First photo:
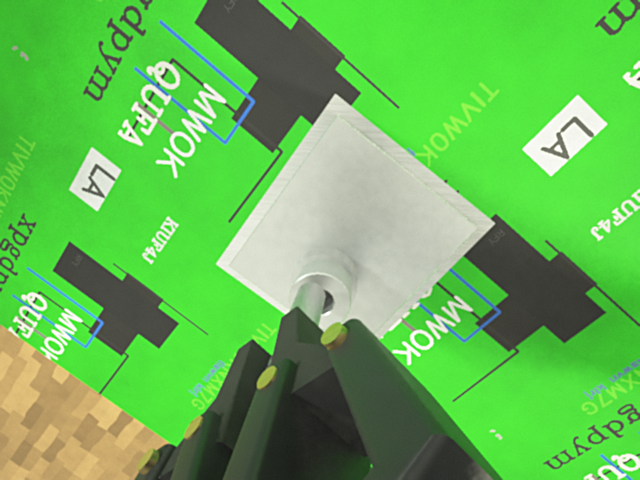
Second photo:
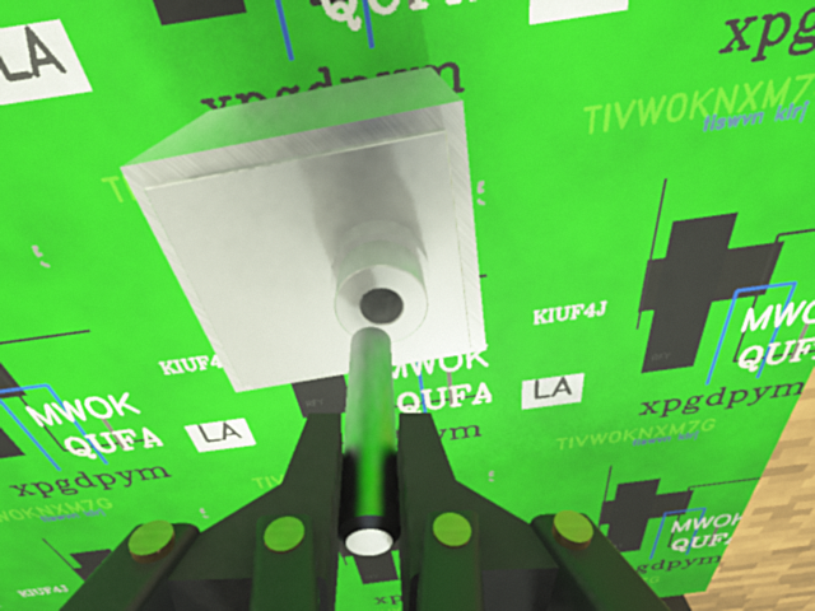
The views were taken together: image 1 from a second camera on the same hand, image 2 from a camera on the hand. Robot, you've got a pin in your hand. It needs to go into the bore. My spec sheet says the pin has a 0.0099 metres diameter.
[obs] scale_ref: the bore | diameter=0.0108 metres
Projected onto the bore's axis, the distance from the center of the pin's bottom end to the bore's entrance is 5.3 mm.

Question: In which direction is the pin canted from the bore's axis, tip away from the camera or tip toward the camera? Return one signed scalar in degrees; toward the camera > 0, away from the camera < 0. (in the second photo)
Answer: 0

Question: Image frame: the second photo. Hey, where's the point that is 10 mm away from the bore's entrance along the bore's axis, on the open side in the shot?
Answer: (382, 331)

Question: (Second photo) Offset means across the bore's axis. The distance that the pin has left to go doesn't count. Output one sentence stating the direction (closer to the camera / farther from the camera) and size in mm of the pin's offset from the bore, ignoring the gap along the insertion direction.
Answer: The pin is 6 mm farther from the camera.

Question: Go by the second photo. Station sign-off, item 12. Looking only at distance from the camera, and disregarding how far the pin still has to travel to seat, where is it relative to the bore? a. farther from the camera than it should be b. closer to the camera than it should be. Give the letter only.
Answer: a

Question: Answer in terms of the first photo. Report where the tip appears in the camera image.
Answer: (311, 293)

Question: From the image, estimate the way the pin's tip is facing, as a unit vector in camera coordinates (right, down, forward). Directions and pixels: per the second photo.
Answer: [-0.06, -0.55, 0.83]

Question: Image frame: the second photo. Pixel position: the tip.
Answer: (371, 339)

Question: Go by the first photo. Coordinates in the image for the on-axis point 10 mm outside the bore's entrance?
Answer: (315, 315)

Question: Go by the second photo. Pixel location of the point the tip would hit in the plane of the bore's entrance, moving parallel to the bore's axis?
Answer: (371, 326)

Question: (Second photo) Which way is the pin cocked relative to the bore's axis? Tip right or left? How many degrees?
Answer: 0°

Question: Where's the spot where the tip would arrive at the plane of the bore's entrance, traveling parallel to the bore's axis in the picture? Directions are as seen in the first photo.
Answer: (313, 286)

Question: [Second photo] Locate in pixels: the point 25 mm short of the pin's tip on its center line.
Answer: (370, 414)

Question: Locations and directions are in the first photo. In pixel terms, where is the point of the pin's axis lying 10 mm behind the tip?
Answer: (307, 306)

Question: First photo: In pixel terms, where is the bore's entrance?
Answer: (319, 302)

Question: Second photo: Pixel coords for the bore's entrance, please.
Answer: (381, 307)
